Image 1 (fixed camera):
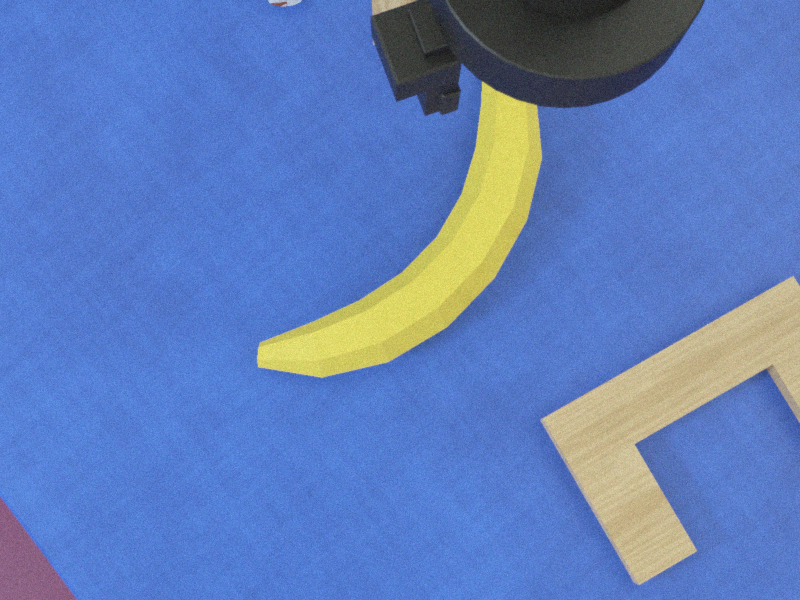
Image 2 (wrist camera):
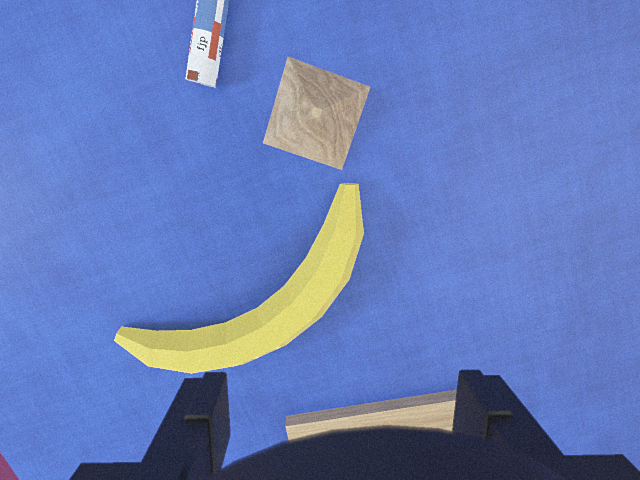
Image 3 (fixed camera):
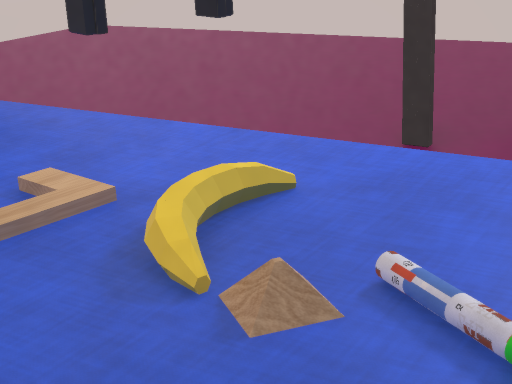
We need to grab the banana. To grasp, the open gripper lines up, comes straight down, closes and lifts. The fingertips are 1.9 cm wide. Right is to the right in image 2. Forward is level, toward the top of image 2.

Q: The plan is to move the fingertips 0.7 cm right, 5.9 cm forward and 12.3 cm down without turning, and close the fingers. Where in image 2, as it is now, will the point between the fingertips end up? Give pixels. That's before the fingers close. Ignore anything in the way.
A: (338, 170)

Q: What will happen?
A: The fingers miss it, and close on air.
